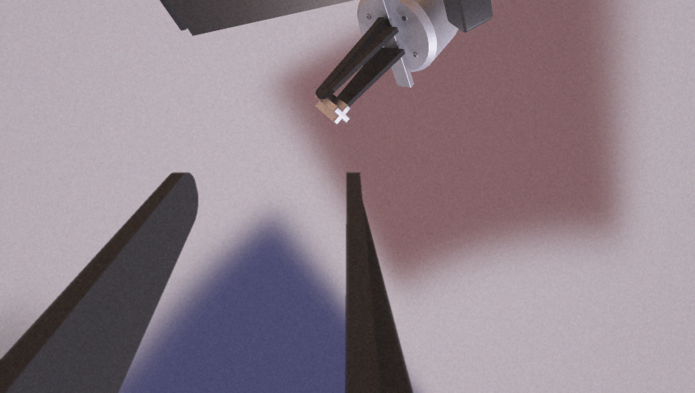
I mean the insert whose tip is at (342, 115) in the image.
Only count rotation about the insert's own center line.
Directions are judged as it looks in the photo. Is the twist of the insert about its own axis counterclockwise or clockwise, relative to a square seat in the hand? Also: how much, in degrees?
Counterclockwise, 18°

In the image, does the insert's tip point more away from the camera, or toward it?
Toward

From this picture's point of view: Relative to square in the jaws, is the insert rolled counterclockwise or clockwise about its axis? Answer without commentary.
Counterclockwise

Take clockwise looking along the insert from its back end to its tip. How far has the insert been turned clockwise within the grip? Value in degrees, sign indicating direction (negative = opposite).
18
